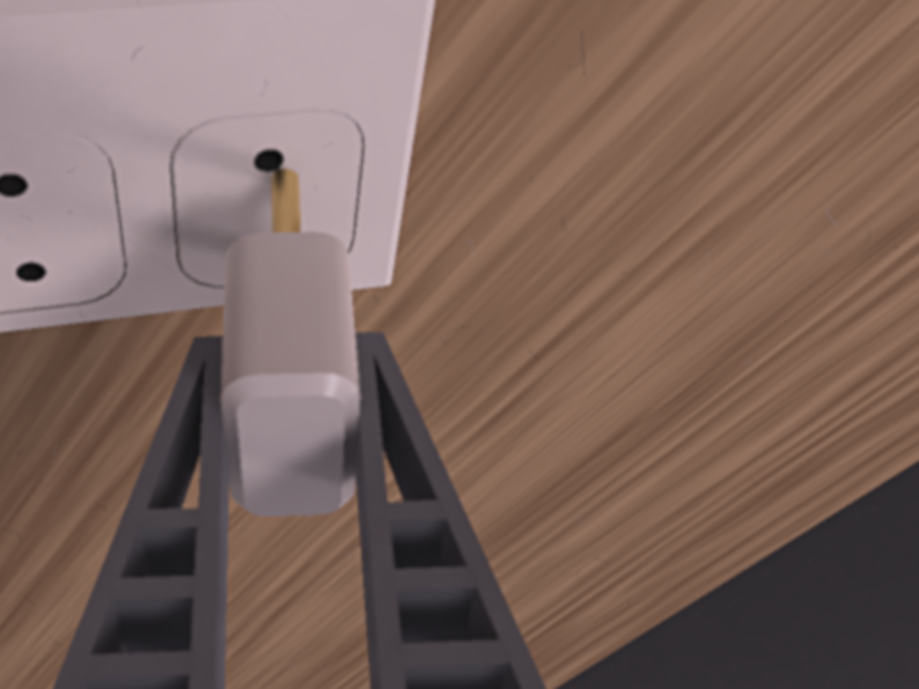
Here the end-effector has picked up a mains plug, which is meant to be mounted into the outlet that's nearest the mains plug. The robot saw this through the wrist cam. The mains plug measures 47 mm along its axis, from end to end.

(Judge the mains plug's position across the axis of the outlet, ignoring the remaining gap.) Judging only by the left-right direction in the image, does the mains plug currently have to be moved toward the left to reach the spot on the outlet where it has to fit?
Yes

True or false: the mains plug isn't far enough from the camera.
False

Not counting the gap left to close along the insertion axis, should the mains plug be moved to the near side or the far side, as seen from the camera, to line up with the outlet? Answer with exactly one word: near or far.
near

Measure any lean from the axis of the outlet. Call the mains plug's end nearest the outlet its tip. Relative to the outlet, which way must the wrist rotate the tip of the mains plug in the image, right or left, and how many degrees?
Left, 9 degrees

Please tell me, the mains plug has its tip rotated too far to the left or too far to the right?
Too far to the right.

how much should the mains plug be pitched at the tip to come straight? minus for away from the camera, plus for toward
+4°

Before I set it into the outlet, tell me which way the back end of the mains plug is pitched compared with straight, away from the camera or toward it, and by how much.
Toward the camera by 4°

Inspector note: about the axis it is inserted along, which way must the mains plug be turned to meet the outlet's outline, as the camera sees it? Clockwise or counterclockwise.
clockwise

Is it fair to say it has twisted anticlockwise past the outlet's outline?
Yes
